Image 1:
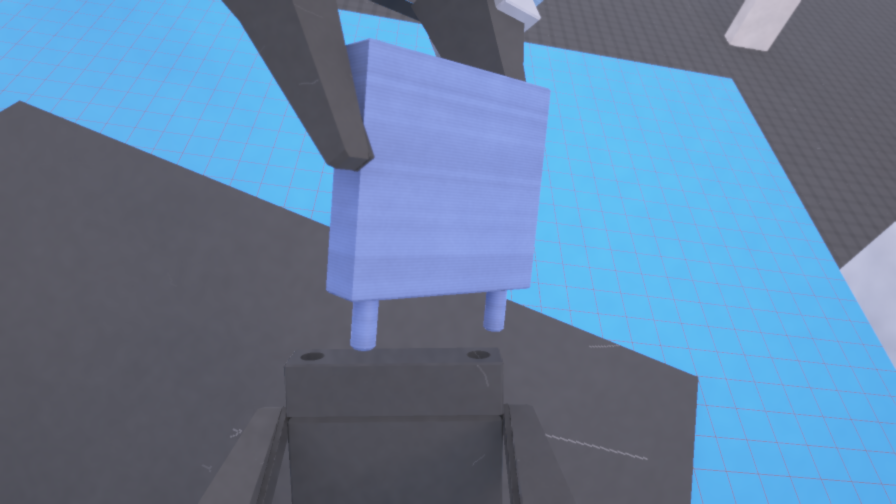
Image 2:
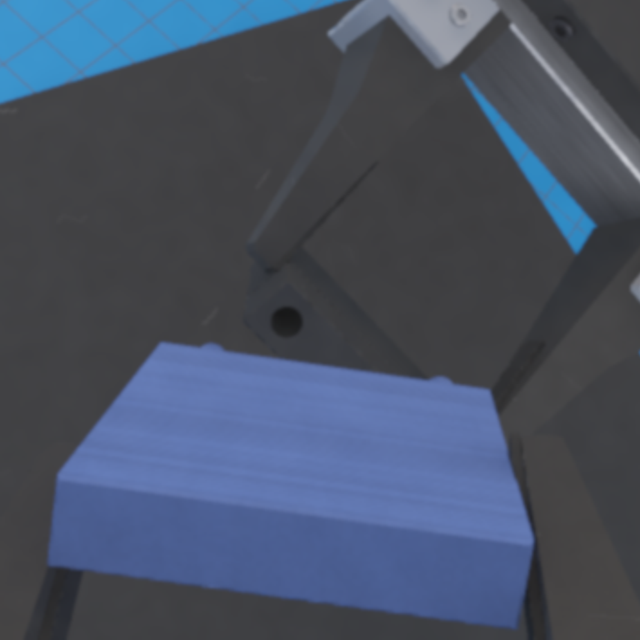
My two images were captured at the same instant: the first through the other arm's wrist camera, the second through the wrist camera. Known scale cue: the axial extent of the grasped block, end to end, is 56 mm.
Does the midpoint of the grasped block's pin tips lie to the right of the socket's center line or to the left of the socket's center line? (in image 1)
Right
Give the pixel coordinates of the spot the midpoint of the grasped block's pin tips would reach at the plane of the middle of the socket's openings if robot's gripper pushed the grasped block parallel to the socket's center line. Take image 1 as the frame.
(434, 354)
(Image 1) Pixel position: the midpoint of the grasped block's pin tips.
(434, 337)
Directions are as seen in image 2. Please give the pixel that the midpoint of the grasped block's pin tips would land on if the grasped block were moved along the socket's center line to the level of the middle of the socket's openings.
(325, 365)
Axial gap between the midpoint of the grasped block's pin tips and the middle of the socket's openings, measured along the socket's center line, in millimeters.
3.7 mm
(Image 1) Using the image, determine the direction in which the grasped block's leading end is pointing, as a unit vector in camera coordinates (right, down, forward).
[-0.09, 0.99, 0.11]
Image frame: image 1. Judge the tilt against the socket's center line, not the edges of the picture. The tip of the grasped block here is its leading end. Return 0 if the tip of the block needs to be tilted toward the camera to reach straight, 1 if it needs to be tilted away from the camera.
1
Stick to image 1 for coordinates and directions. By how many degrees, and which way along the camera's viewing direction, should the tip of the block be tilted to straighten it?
3° away from the camera
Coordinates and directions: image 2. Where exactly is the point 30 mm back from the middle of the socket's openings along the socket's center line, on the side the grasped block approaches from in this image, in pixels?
(379, 486)
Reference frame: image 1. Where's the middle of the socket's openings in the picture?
(395, 355)
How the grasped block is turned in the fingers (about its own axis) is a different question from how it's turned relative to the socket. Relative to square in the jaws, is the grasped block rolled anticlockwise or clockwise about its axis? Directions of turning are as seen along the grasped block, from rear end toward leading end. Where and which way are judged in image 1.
Clockwise
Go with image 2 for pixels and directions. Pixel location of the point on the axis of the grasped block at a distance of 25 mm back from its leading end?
(314, 435)
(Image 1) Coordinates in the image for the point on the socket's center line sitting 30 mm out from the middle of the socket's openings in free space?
(392, 215)
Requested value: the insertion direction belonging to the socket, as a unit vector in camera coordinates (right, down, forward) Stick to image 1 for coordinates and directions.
[0.01, 0.99, 0.17]
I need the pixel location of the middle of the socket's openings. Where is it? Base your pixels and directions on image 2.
(362, 399)
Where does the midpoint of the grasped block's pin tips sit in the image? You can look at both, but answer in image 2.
(326, 374)
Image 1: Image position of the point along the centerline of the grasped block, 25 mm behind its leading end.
(444, 221)
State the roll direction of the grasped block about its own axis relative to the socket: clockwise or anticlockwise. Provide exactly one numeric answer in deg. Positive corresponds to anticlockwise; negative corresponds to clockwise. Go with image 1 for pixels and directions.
39
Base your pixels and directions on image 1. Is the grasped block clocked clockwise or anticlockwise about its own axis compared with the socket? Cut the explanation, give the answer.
Anticlockwise
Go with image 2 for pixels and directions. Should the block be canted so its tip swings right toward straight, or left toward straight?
Left
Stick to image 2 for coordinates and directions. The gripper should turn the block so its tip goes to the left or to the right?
So the tip goes to the left.
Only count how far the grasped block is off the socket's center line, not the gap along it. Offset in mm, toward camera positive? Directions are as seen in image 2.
6.6 mm
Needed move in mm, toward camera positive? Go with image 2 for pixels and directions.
-6.6 mm
